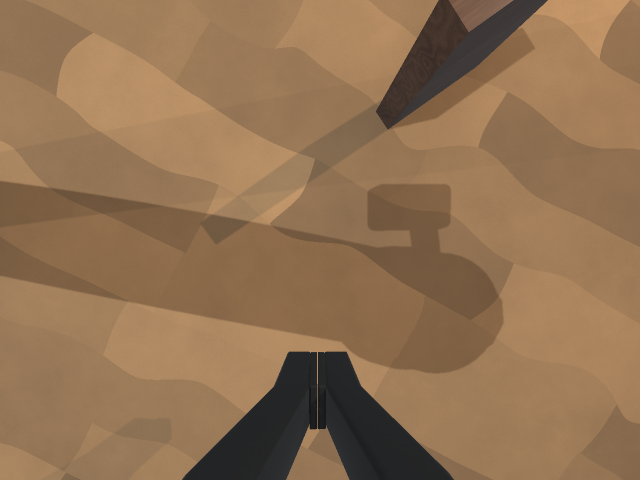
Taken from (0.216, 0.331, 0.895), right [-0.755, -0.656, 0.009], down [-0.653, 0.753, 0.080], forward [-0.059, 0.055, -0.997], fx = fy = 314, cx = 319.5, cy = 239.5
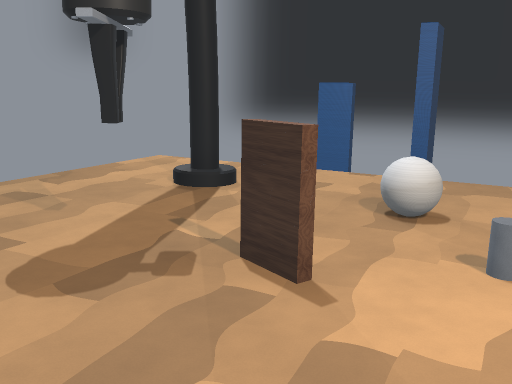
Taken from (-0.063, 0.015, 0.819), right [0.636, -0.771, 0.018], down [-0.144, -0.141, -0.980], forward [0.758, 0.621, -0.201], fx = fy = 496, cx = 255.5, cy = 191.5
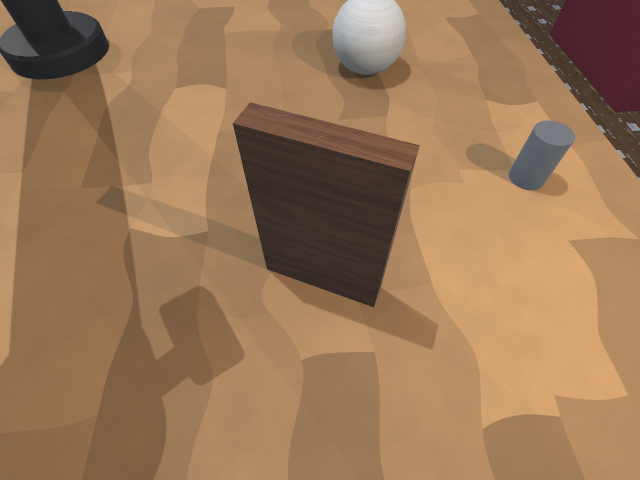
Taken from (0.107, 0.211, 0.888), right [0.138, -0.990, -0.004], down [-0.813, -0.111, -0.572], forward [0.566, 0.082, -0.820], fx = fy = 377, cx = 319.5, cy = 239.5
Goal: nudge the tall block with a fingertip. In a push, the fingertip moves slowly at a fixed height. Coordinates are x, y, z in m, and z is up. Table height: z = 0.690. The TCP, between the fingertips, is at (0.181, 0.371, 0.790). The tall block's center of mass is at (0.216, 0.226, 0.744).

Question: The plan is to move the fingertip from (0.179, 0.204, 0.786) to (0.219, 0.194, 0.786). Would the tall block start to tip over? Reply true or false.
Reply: true
